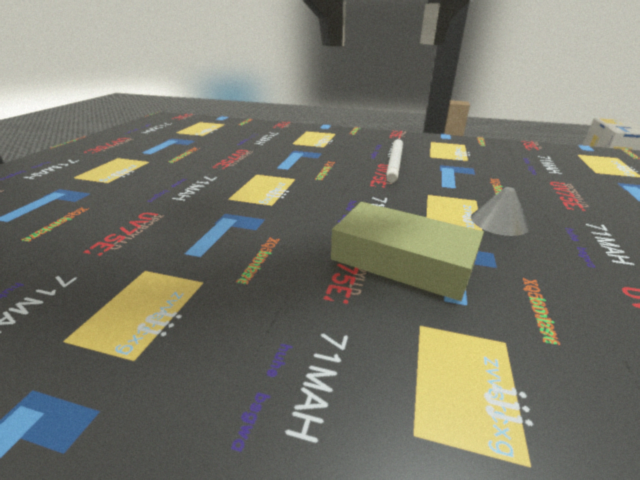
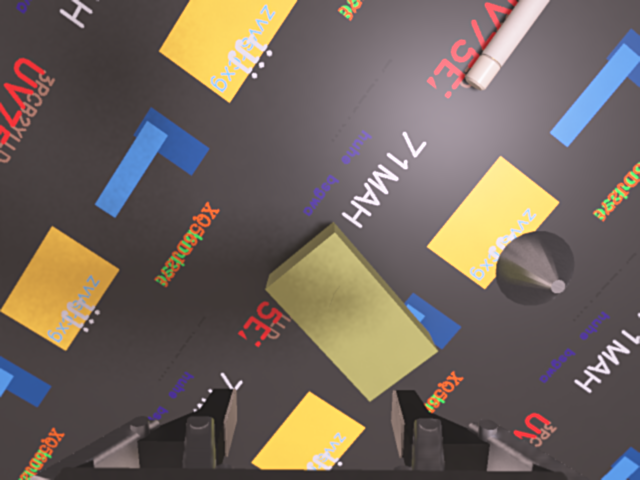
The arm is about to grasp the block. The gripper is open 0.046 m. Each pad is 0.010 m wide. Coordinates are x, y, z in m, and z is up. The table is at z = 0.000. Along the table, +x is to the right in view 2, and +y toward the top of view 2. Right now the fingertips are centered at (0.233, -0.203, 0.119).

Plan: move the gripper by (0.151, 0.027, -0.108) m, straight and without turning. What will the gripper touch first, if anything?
Nothing
